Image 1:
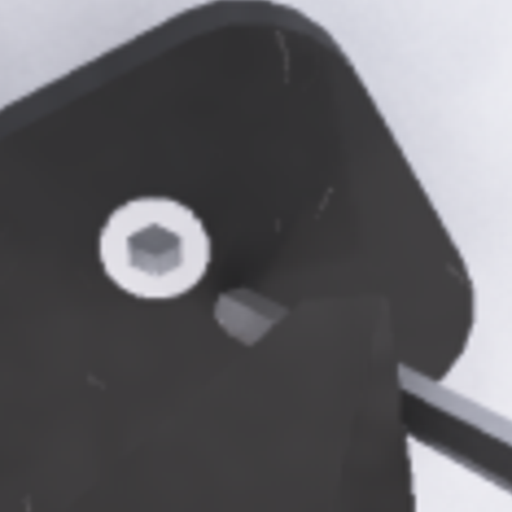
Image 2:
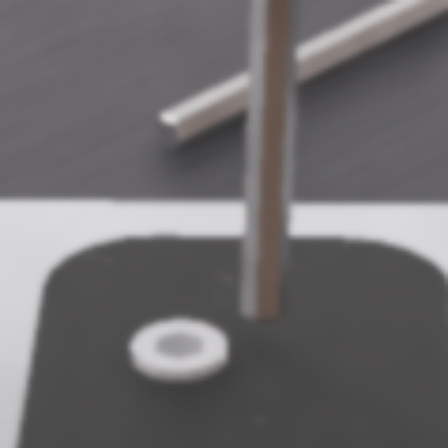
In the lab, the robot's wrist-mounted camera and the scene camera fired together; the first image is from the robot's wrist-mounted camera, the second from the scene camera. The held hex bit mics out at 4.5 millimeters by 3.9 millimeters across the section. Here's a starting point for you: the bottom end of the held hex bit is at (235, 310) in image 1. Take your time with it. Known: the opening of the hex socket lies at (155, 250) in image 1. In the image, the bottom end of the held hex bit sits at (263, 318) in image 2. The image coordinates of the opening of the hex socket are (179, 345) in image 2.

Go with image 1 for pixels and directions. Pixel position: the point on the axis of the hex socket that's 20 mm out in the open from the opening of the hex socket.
(161, 342)
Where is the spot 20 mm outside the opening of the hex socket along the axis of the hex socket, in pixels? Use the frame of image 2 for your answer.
(177, 154)
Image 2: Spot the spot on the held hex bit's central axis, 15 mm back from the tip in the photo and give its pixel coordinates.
(269, 158)
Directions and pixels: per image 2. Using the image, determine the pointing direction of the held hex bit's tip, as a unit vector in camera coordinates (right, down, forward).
[-0.02, 0.95, 0.31]
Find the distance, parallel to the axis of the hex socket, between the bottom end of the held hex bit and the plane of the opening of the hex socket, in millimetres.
1.3 mm
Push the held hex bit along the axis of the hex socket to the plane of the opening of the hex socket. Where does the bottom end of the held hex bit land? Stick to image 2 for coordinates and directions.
(263, 330)
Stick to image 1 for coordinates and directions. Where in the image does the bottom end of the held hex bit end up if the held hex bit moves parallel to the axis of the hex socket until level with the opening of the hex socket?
(234, 304)
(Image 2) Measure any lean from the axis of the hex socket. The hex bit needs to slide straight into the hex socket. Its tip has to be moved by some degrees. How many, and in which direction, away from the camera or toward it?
20 degrees, away from the camera.
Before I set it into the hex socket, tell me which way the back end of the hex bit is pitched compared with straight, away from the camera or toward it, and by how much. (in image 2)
Away from the camera by 20°
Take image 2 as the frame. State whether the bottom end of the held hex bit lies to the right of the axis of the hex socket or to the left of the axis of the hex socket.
Right
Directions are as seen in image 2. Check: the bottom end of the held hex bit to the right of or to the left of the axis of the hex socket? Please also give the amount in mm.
Right, 8.0 mm
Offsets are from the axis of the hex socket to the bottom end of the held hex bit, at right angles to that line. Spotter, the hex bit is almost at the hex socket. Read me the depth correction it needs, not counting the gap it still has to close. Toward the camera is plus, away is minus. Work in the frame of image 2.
+2.7 mm
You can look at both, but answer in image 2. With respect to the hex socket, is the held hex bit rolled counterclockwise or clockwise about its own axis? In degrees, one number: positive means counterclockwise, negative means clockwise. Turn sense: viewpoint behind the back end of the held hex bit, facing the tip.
-22
